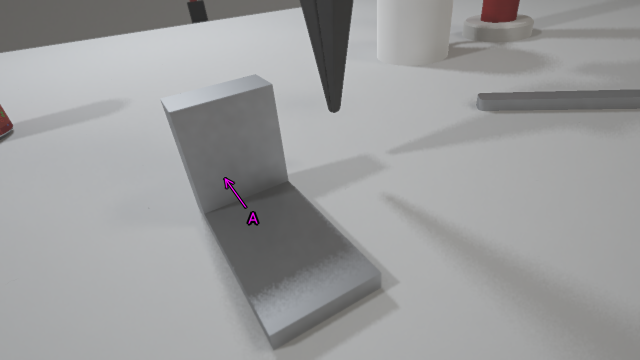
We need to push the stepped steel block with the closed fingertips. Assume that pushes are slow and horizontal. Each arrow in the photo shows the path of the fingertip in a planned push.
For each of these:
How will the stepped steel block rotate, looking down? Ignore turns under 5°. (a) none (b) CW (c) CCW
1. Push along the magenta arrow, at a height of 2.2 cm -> b
